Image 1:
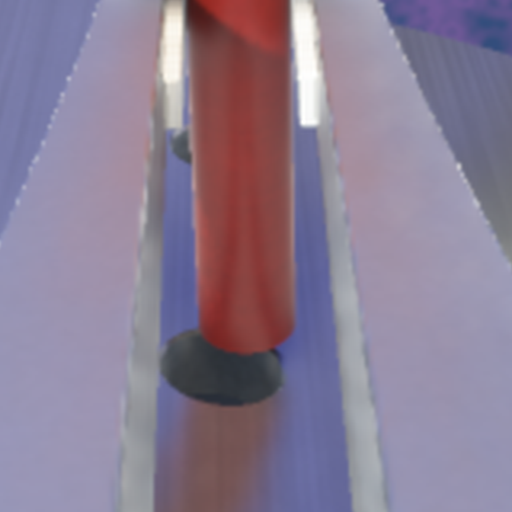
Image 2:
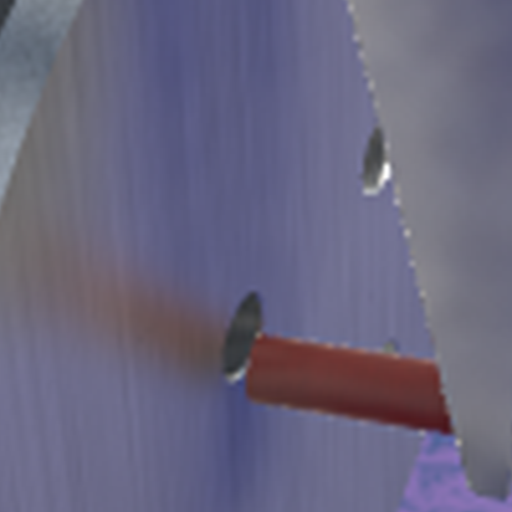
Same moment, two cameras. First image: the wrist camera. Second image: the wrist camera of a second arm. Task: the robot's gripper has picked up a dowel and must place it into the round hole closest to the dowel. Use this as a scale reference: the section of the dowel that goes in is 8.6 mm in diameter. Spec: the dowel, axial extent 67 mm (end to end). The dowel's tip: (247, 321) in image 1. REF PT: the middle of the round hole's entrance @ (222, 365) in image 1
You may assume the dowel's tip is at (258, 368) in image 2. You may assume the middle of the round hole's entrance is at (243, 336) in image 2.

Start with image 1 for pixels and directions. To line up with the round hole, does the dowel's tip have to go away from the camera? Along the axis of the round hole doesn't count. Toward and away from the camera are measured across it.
No
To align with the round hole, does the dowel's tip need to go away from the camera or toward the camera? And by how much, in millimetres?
Toward, 2.8 mm
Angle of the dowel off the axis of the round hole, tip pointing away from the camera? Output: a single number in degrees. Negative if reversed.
+4.2
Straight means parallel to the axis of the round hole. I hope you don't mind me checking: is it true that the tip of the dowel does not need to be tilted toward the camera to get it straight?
No
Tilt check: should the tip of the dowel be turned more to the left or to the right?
left
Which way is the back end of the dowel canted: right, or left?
It's canted left.
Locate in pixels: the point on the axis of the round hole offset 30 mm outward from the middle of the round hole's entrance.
(256, 51)
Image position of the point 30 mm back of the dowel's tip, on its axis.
(238, 17)
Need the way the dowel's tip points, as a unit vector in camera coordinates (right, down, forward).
[0.03, 0.93, 0.36]
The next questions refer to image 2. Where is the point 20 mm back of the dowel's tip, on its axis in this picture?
(415, 393)
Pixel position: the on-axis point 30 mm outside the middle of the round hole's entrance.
(471, 404)
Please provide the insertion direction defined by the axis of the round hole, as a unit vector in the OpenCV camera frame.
[-0.87, -0.28, 0.41]
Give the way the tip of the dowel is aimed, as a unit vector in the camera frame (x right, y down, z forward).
[-0.91, -0.15, 0.38]
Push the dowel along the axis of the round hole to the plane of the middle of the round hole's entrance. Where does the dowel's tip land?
(237, 362)
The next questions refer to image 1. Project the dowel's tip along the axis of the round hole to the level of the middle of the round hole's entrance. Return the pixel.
(244, 348)
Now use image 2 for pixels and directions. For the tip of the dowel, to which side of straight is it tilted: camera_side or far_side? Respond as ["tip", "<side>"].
["tip", "camera_side"]
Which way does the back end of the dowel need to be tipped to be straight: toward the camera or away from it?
The back end needs to be tipped toward the camera.
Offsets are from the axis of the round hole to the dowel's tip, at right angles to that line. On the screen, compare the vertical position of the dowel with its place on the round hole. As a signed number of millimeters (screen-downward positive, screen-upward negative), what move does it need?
-3.2 mm
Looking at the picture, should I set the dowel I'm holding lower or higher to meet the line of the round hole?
higher
